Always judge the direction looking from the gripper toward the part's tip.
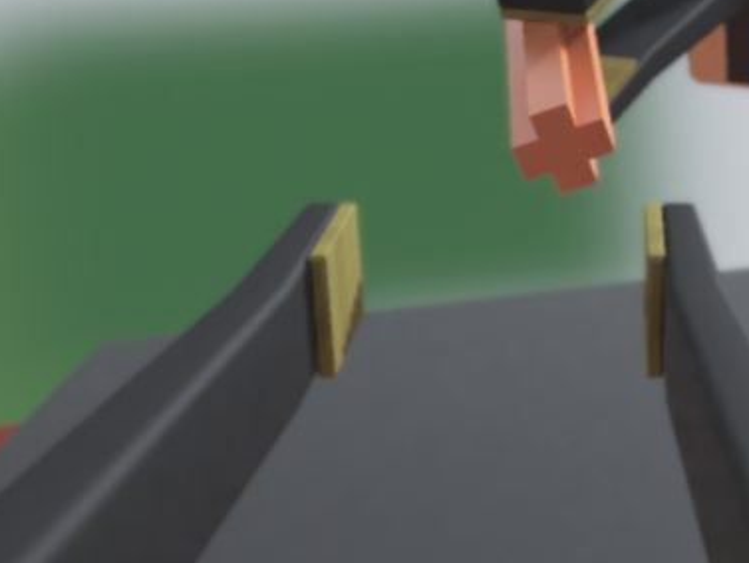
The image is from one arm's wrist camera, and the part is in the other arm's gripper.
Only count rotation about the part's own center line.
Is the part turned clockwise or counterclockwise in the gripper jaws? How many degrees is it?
14° clockwise
